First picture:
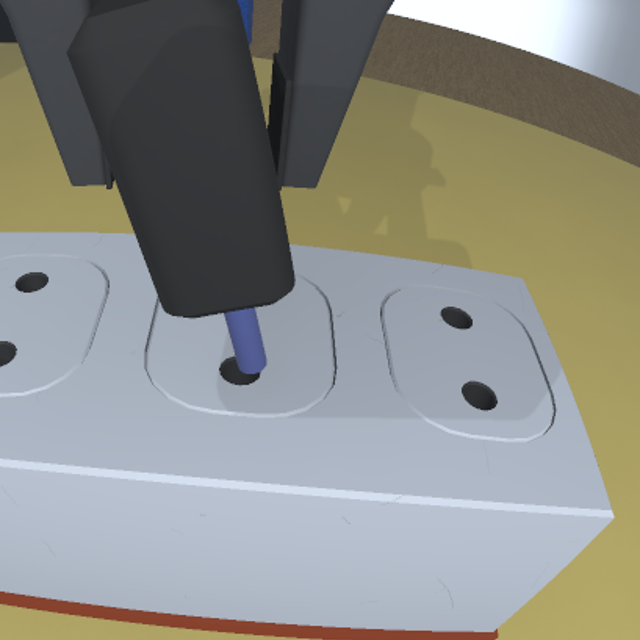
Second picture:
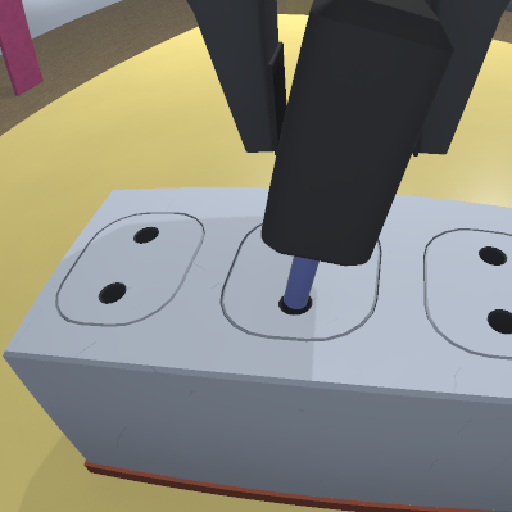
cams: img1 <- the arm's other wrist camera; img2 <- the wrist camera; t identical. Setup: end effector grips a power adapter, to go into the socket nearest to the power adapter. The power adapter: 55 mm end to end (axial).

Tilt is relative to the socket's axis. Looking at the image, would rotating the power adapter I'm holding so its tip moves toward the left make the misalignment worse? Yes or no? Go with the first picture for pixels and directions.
No

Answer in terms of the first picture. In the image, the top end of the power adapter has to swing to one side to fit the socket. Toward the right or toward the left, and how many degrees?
Toward the right, 14°

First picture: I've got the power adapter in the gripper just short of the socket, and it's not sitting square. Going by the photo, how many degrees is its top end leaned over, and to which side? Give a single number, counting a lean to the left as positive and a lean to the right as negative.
14°

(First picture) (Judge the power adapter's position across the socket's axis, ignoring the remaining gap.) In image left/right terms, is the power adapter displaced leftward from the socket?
No

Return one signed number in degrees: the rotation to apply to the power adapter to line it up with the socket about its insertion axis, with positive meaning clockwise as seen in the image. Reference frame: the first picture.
6
